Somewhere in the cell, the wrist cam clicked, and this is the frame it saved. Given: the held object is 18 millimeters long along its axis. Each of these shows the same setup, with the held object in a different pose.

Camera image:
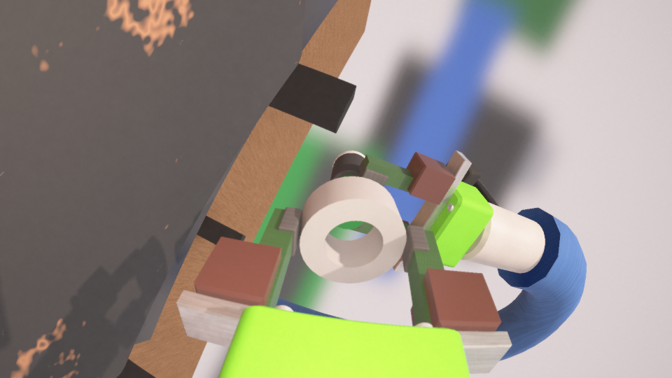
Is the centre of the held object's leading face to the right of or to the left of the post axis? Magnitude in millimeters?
1.1 mm right
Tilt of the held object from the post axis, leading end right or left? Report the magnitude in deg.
7 degrees left
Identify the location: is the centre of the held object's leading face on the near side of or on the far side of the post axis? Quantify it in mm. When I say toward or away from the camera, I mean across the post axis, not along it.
13.1 mm to the near side
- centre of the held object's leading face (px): (349, 219)
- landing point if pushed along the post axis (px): (351, 191)

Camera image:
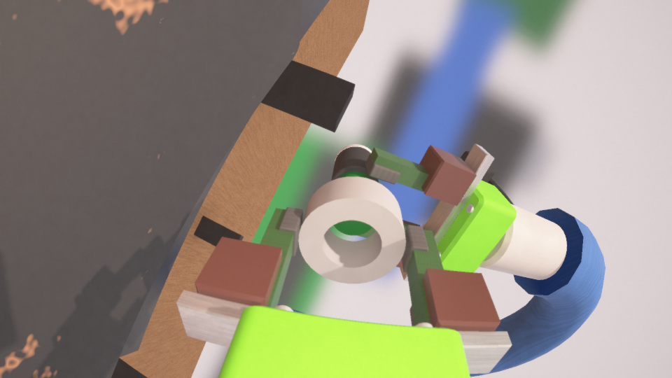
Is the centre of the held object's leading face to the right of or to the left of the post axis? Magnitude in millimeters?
0.0 mm
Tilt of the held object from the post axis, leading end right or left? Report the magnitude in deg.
0 degrees
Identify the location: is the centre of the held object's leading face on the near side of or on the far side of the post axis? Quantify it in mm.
0.1 mm to the far side
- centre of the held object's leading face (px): (353, 219)
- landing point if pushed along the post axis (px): (353, 217)
